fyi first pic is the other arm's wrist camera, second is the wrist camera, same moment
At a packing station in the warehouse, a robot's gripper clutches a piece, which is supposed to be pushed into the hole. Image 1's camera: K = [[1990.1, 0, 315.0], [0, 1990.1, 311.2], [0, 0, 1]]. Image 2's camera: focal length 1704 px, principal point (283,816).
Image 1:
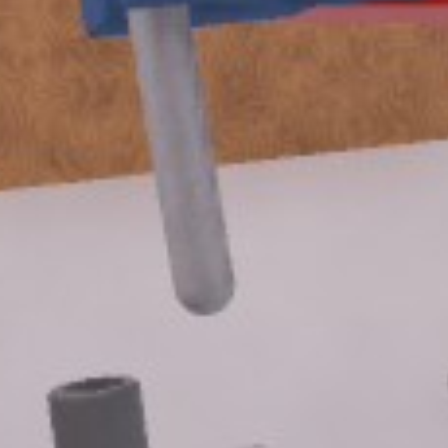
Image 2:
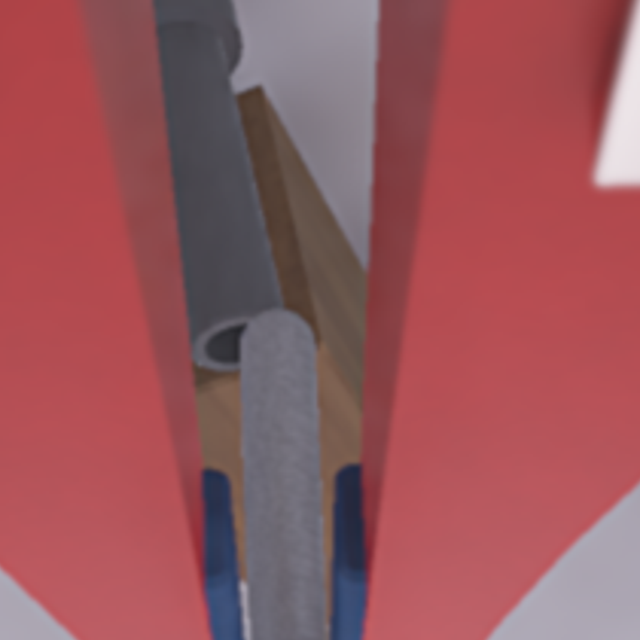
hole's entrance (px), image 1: (93,385)
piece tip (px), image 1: (209,315)
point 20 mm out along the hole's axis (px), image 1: (67,196)
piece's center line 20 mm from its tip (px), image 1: (177,128)
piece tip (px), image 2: (276,316)
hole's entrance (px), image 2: (239,344)
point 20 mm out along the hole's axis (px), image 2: (281,533)
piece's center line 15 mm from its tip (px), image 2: (281,472)
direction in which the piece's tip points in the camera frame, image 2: [-0.03, -0.96, 0.28]
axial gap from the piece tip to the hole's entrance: 5.6 mm
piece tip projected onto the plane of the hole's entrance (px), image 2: (263,260)
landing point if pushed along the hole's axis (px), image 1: (216,367)

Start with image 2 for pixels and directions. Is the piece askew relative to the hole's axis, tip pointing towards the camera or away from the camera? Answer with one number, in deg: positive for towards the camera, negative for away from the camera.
-1

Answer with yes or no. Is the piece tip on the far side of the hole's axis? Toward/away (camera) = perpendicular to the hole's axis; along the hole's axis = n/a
no

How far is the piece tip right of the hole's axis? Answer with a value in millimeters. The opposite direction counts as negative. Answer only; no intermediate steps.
3.8

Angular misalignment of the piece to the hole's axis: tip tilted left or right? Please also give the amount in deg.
10° right

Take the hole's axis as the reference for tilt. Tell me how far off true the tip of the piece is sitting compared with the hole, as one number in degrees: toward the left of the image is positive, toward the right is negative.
-10°

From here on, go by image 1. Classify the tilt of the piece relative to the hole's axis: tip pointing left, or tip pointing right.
right

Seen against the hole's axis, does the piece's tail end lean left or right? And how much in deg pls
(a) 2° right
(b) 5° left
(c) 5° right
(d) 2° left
d
